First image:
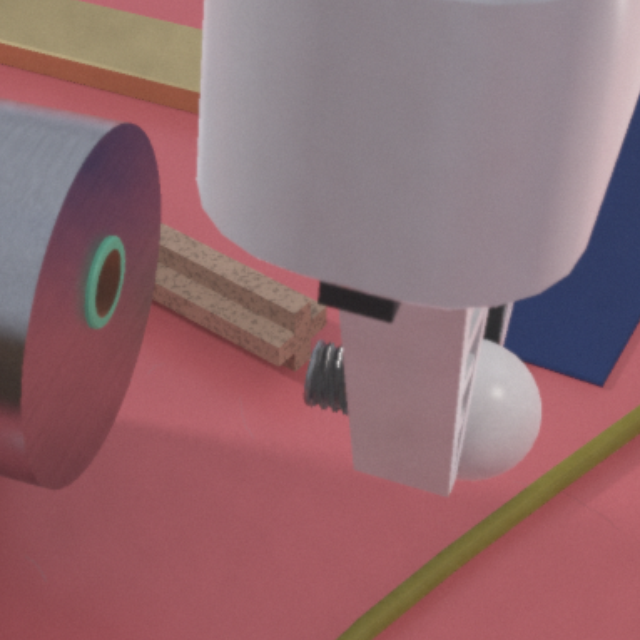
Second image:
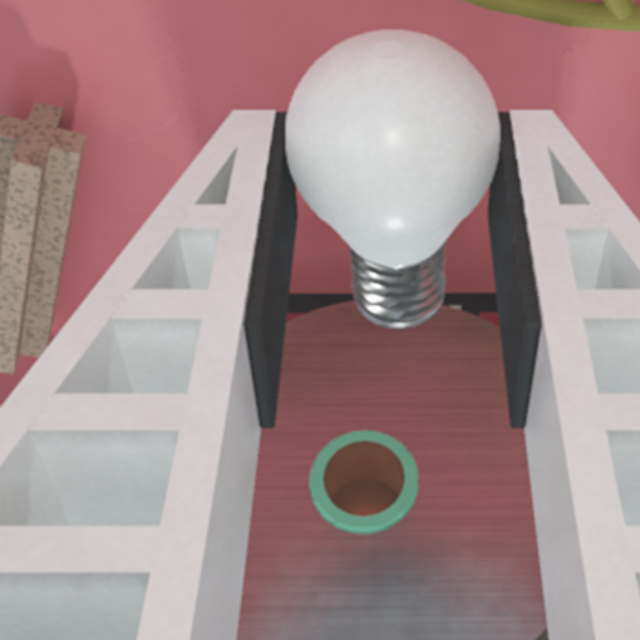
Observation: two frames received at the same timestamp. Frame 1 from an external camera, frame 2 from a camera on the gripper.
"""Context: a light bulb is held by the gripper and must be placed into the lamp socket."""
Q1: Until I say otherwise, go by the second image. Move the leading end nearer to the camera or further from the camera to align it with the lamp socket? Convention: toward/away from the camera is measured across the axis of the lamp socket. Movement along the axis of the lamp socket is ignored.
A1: nearer
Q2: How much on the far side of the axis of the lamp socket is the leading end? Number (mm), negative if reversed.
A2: +4.7
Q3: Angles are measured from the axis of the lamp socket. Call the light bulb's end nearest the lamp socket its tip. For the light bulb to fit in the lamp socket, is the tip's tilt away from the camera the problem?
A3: No
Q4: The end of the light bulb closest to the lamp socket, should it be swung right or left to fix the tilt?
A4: It should be swung left.
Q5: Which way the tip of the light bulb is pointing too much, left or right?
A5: It points too much to the right.
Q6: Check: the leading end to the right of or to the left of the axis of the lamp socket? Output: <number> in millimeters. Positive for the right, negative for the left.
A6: +5.3
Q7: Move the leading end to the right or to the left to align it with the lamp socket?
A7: left
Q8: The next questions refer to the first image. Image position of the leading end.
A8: [312, 372]
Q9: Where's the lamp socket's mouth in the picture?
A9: [108, 283]
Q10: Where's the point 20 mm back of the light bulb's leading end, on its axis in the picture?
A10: [430, 400]
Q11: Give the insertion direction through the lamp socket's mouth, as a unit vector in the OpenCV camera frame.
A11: [-0.90, -0.18, 0.39]
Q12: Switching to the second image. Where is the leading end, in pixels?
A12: [399, 294]
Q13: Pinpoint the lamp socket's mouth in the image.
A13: [364, 477]
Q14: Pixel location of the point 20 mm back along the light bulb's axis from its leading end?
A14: [394, 179]
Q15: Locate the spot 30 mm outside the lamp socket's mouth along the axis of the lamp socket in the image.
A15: [359, 364]
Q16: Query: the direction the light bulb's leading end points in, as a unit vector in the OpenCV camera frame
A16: [0.03, 0.74, 0.68]
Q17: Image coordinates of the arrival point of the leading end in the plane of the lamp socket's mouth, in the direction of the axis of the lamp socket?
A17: [397, 449]
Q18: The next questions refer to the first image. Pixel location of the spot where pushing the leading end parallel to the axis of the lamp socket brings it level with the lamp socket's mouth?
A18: [99, 322]
